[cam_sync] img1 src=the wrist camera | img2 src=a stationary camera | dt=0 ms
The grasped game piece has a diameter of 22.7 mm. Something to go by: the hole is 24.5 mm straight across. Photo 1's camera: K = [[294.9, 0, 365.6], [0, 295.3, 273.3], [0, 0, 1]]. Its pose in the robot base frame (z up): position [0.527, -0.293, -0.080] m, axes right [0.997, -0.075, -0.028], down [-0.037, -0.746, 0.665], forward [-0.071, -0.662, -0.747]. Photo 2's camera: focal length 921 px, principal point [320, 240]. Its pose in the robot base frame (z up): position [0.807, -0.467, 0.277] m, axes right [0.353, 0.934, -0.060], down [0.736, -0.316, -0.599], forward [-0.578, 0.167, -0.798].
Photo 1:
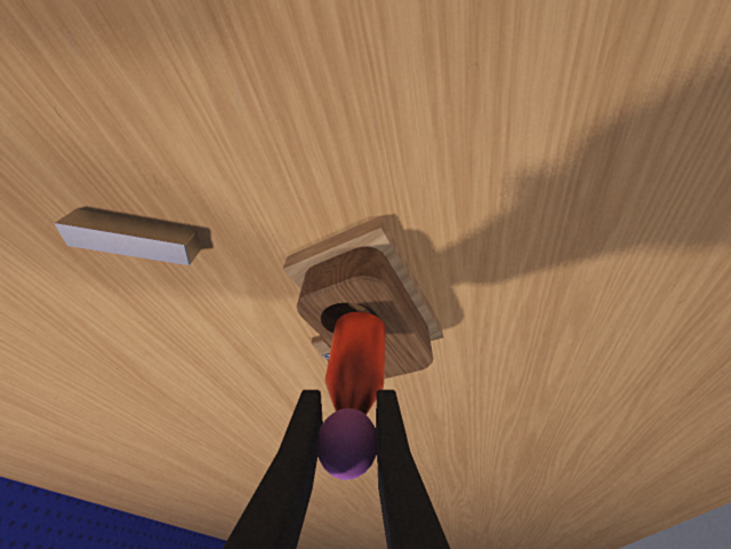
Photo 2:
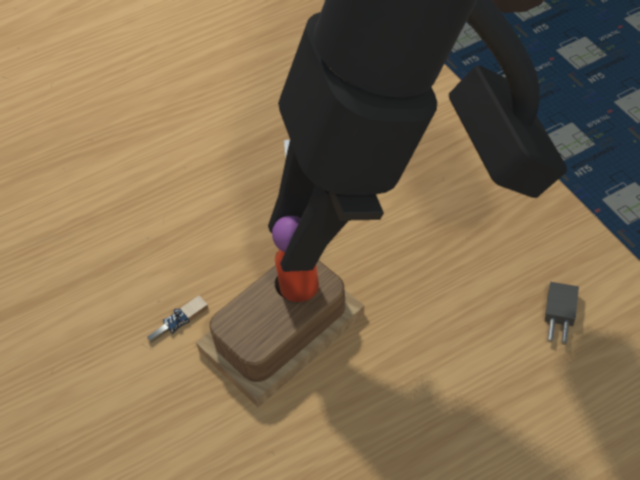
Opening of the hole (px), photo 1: [346, 320]
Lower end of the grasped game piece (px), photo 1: [360, 327]
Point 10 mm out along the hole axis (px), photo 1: [345, 338]
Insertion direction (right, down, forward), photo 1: [0.03, -0.66, 0.75]
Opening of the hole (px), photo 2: [295, 282]
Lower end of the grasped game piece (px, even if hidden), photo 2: [299, 286]
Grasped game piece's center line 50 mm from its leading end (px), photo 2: [290, 230]
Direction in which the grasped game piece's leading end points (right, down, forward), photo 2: [0.08, 0.63, 0.77]
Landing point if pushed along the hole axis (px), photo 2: [300, 291]
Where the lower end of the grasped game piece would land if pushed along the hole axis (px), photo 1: [361, 319]
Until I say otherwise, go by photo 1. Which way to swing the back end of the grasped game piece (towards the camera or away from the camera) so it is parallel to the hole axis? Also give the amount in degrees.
Towards, 1°
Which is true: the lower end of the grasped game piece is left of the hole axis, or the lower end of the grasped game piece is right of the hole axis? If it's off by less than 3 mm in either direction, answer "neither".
Right
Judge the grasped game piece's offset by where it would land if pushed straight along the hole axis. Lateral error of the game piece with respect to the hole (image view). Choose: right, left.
Right
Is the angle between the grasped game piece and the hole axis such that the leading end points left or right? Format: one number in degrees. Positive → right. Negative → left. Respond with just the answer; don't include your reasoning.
+3
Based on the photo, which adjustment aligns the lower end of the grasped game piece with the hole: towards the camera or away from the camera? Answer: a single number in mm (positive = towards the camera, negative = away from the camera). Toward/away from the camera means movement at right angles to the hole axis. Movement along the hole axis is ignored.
-1.7
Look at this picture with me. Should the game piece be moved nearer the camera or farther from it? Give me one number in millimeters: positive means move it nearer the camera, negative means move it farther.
-1.7 mm
